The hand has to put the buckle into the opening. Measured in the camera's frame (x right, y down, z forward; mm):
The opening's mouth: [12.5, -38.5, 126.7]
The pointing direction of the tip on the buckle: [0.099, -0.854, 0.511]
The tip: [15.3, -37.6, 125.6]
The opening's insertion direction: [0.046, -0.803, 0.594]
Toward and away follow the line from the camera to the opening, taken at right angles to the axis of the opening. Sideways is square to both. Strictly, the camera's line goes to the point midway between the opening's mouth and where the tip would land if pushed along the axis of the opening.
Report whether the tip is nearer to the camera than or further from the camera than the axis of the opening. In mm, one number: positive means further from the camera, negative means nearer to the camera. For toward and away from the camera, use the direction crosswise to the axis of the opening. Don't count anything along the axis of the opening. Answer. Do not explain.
0

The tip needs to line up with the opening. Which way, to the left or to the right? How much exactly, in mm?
left, 3 mm

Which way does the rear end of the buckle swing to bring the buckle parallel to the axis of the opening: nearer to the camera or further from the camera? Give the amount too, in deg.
nearer, 5°

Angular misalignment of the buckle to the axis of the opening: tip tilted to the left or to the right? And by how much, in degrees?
right, 4°
